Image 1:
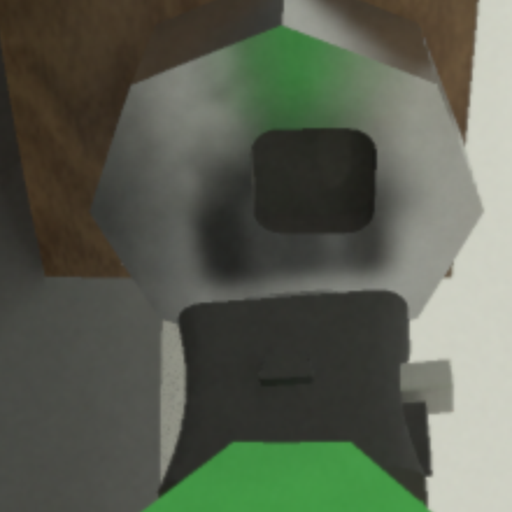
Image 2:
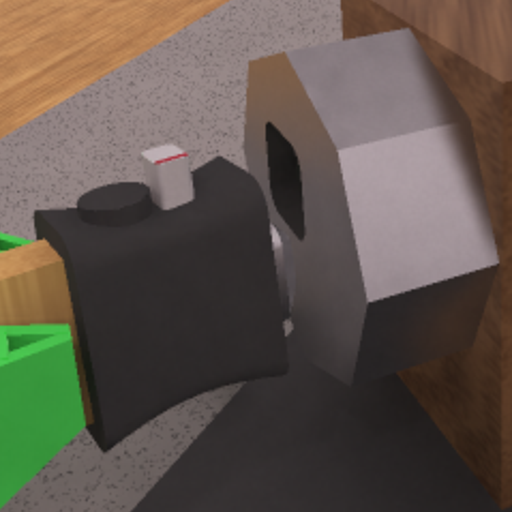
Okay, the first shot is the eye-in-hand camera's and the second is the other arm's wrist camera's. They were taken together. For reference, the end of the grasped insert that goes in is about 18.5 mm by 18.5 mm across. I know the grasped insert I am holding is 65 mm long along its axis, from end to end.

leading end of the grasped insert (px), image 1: (296, 312)
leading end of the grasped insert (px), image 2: (279, 253)
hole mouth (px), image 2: (284, 180)
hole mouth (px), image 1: (313, 183)
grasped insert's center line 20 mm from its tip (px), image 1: (296, 408)
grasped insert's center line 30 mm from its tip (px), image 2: (119, 312)
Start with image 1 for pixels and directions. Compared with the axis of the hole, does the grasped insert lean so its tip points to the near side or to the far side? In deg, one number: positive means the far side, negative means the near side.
-9
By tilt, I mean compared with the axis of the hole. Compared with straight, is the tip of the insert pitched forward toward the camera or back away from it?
The tip is pitched forward toward the camera.
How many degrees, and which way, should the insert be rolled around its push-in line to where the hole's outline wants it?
6° clockwise.
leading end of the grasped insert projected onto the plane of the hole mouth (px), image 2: (324, 241)
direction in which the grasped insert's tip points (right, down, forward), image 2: [0.83, -0.22, 0.52]
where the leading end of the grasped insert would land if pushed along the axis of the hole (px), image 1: (296, 281)
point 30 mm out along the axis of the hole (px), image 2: (134, 216)
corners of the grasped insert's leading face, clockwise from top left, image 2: (262, 217), (290, 235), (297, 290), (270, 270)
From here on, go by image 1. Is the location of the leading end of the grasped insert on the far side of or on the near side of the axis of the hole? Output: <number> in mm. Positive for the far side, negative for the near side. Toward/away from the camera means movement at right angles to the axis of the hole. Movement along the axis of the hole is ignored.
20.9
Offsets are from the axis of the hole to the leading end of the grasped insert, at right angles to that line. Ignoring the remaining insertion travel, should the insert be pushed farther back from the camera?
No.
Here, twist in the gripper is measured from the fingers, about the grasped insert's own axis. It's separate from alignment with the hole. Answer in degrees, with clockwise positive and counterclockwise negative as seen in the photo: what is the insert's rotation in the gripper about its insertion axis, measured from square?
-6°
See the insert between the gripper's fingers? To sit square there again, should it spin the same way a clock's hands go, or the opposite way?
It should spin the same way as a clock's hands, by 6°.
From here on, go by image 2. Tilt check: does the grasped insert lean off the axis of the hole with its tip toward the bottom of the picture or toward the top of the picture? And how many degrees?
up, 4°
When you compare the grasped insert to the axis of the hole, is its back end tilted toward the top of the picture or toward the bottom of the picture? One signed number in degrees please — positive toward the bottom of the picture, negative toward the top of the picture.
4
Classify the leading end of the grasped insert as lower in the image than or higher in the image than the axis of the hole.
lower
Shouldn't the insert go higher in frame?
Yes
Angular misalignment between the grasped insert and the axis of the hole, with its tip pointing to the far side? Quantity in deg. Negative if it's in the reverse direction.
7
